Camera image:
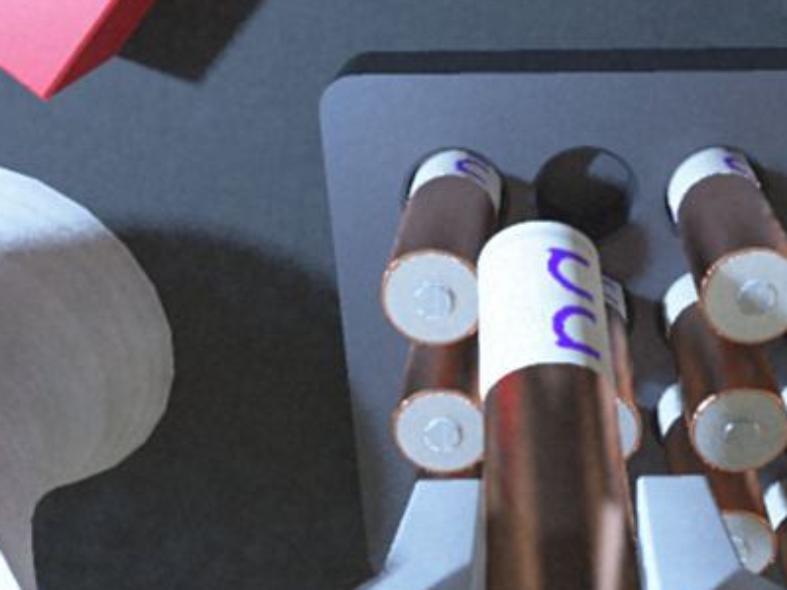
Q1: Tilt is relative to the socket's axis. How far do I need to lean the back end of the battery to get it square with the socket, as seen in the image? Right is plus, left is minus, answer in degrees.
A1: -2°
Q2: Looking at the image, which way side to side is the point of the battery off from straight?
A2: Left
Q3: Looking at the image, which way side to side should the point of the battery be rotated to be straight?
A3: Right
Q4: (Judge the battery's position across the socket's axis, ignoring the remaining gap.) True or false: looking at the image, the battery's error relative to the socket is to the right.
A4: False
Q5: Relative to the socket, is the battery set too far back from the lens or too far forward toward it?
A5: Too far forward toward the lens, 12.0 mm.
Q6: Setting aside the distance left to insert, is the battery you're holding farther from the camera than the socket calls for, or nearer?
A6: Nearer
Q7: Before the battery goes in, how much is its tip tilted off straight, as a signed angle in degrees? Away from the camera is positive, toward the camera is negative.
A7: -19°
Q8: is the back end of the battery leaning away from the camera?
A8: yes
